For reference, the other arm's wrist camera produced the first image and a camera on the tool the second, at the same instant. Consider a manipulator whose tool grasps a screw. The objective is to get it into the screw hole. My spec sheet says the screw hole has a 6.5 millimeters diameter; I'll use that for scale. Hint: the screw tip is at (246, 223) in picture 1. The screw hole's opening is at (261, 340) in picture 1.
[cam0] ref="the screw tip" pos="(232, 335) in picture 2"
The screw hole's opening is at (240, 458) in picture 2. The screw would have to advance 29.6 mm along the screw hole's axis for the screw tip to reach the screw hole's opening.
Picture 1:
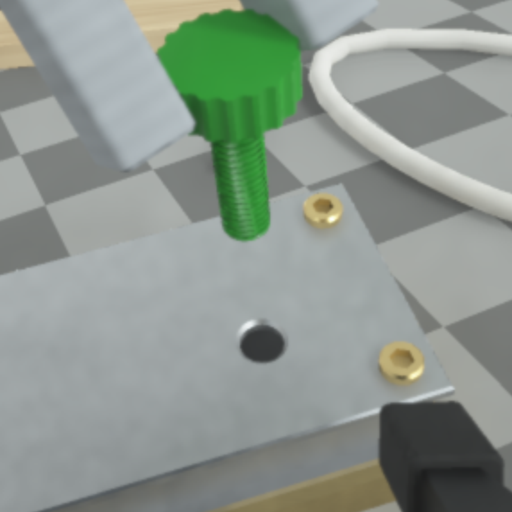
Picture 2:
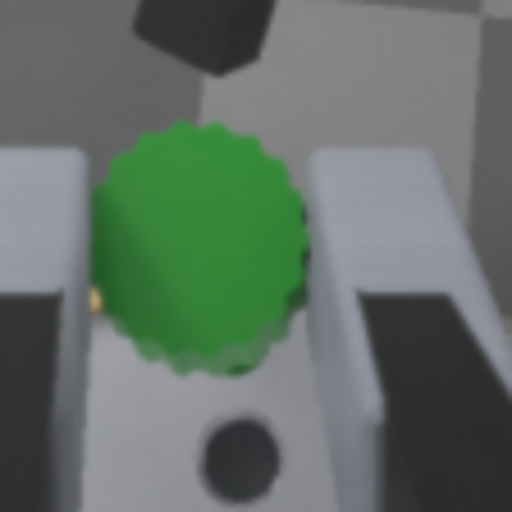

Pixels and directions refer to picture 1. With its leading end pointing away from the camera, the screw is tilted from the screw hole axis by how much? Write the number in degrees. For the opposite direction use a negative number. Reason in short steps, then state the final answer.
If it were straight, the screw would be seen about 41° from end-on
It's seen about 41° from end-on
Its tail end leans 41 - 41 = 0°
Final answer: 0
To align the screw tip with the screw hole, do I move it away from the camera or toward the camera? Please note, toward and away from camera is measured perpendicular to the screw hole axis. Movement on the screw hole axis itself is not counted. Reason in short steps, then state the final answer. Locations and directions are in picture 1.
Picture 1: leading end at (246, 223), screw hole at (261, 340)
Picture 2: leading end at (232, 335), screw hole at (240, 458)
Let g be the gap along the axis, d the offset away from picture 1's camera, and s the offset to the right in picture 1
s ≈ -1.2 mm
In picture 1 it looks 13.8 mm out along the axis: 0.56 g + 0.83 d + 0.01 s = 13.8
In picture 2 it looks 3.4 mm across the axis (right is positive): -0.87 d - 0.49 s = 3.4
Solving: g = 29.5 mm, d = -3.2 mm
Final answer: away
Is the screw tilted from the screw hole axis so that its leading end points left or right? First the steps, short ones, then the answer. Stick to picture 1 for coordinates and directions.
Leading end at (246, 223)
20 mm back along its center line: (232, 95)
If it were straight, that would be at (239, 96)
The difference has a component of 6.6 px left
At about 9.7 px/mm, that's 6.6 / 9.7 = 0.7 mm
Its tail end leans asin(0.7 / 20) = 2° that way, so its leading end points right
Final answer: right
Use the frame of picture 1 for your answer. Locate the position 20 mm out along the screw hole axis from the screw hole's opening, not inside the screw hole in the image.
(257, 253)
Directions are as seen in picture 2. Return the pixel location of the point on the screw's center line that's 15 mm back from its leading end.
(211, 280)
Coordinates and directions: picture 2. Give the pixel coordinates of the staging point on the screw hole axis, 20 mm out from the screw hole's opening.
(211, 398)
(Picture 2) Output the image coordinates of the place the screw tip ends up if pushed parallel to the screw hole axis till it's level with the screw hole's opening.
(272, 430)
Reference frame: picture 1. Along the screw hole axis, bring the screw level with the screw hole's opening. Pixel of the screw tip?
(254, 360)
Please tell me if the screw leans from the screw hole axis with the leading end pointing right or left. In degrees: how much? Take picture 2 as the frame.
left, 1°
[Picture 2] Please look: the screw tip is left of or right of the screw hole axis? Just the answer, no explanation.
right
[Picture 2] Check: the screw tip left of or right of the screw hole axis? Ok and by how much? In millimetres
right, 2.8 mm
